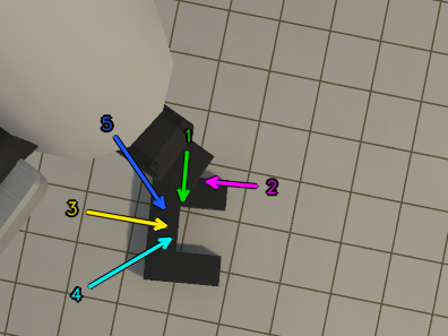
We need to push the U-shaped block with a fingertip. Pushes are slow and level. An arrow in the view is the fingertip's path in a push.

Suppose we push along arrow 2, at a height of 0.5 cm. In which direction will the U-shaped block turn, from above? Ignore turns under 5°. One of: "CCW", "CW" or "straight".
CCW
